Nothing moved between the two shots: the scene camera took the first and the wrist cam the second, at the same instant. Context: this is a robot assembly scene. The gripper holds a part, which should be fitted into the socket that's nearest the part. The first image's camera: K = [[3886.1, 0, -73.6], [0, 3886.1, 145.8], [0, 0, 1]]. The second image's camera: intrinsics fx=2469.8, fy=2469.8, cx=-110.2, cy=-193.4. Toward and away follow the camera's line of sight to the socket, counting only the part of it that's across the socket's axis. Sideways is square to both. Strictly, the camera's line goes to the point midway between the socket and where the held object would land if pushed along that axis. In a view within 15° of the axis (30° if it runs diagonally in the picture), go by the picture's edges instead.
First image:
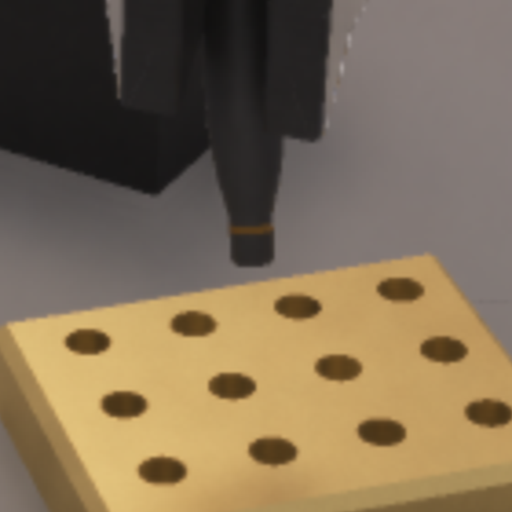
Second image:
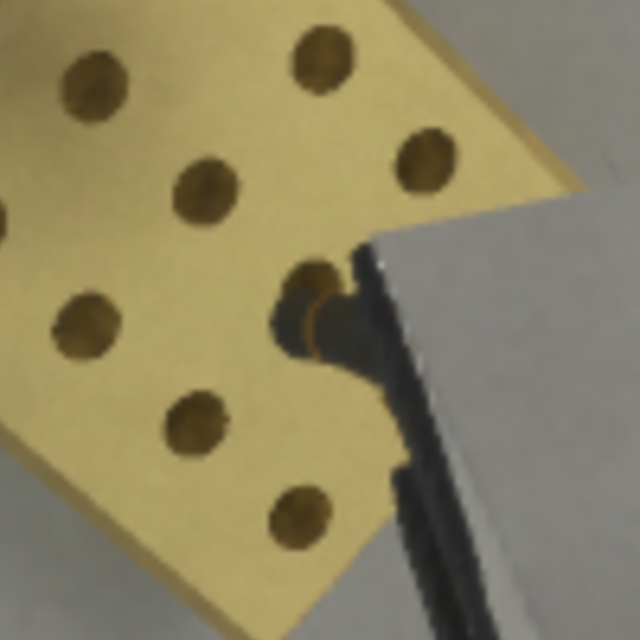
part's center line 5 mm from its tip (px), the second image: (338, 329)
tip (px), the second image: (292, 322)
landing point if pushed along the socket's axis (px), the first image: (248, 400)
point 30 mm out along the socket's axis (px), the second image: (375, 325)
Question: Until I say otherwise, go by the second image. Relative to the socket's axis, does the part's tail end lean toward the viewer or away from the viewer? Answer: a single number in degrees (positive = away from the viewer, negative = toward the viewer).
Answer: 5
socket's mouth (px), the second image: (205, 192)
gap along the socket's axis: 21 mm
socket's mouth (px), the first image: (232, 386)
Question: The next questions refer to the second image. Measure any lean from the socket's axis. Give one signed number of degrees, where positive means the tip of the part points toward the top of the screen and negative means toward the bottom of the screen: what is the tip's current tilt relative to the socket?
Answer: -21
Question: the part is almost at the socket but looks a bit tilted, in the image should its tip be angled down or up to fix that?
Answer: its tip should be angled up.
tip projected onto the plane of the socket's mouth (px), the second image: (183, 231)
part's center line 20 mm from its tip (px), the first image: (245, 104)
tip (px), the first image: (252, 263)
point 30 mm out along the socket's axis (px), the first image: (238, 185)
